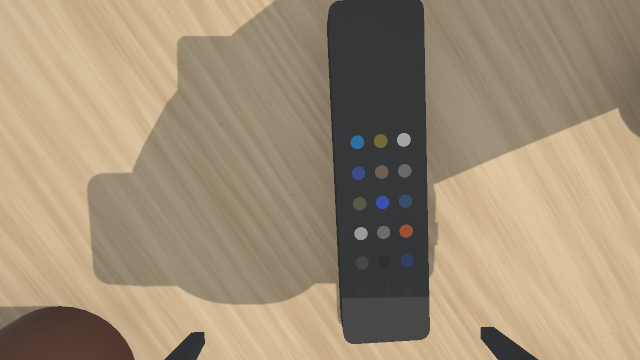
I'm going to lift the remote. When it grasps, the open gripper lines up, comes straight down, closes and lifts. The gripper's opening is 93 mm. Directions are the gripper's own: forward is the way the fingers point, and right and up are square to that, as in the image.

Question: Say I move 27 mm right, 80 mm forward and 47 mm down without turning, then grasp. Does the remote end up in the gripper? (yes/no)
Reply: no
